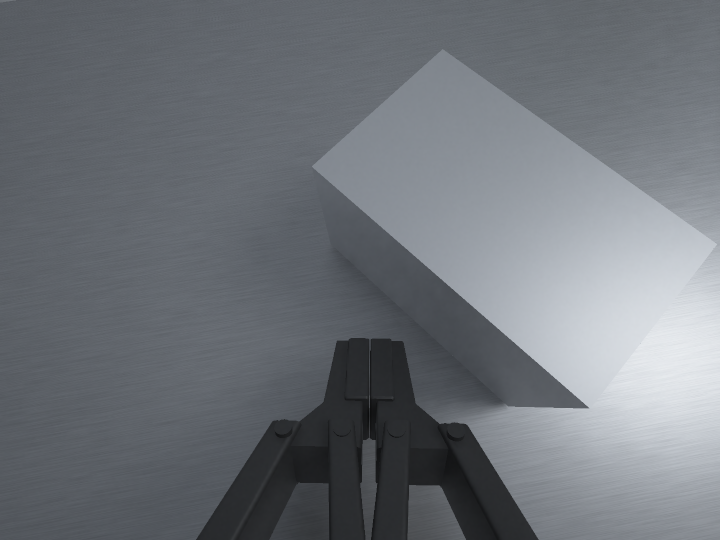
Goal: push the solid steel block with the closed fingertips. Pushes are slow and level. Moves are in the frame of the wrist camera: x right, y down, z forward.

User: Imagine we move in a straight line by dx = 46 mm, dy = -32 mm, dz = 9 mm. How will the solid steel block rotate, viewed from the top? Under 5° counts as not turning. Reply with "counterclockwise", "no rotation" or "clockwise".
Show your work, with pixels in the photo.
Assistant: The push goes from (369, 359) to (496, 264).
In the photo, it goes mostly right.
The center of mass is at (478, 244).
The push's line passes below the center of mass.
Pushing right, below the center of mass, turns it counterclockwise.
Answer: counterclockwise
